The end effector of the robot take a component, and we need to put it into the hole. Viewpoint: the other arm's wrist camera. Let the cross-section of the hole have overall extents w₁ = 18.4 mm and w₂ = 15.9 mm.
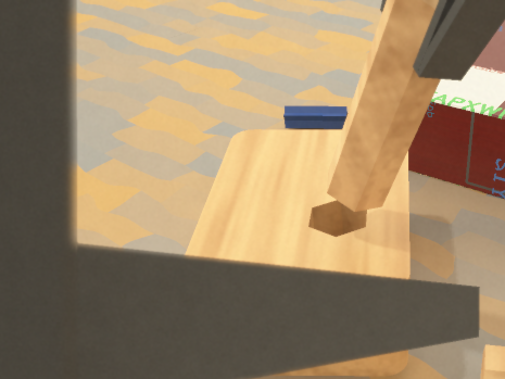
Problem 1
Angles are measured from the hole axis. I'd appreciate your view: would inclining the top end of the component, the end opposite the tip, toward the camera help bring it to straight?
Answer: No
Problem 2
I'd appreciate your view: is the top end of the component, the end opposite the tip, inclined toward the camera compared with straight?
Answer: Yes
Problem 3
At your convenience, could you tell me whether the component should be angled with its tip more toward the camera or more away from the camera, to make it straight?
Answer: Toward
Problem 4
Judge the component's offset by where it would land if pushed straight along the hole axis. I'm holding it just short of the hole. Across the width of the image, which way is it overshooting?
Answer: To the right.
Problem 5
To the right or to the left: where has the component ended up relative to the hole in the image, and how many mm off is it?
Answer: To the right, 5.1 mm
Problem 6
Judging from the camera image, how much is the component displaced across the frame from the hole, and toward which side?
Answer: 5.1 mm toward the right
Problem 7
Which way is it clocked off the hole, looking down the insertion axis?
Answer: Counterclockwise
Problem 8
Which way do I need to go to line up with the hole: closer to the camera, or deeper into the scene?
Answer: Deeper into the scene.
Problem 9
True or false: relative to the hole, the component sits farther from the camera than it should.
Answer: False
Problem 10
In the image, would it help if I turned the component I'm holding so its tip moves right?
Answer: Yes
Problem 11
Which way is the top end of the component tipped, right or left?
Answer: It's tipped right.
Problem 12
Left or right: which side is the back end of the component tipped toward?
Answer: Right
